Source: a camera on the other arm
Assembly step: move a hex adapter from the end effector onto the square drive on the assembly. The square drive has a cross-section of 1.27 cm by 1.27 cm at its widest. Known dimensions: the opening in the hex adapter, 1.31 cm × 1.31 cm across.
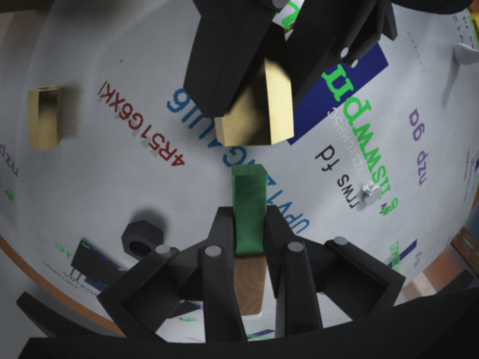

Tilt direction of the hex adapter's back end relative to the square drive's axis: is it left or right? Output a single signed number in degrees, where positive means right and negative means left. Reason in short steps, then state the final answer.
Leading end at (254, 138)
20 mm back along its center line: (249, 84)
If it were straight, that would be at (253, 84)
The difference has a component of 4.7 px left
At about 2.84 px/mm, that's 4.7 / 2.84 = 1.7 mm
Its back end leans asin(1.7 / 20) = 5° that way, so its leading end points right
=> -5
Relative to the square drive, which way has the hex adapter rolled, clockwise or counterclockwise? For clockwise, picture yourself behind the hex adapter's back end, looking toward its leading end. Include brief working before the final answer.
Across its leading end, its midline runs from (220, 143) to (283, 134)
Matched to the square drive, that would run from (220, 142) to (286, 135)
So it's rolled about 12° counterclockwise
=> Counterclockwise
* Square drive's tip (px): (248, 169)
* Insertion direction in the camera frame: [0.02, 0.93, 0.37]
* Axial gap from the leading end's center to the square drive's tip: 11.8 mm
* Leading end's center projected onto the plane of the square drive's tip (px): (254, 168)
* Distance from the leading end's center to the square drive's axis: 2.2 mm
